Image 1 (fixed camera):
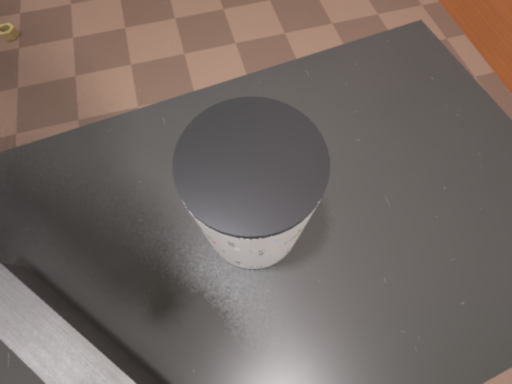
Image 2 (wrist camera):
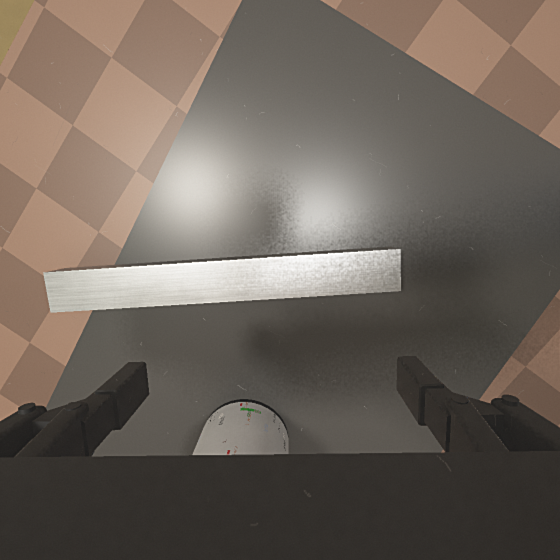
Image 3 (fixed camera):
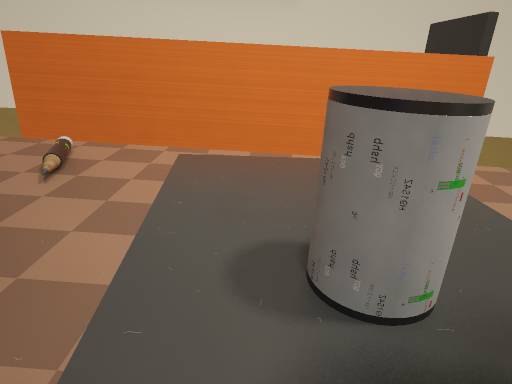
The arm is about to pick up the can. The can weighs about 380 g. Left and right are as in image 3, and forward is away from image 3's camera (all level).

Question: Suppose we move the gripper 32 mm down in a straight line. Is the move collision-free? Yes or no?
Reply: Yes
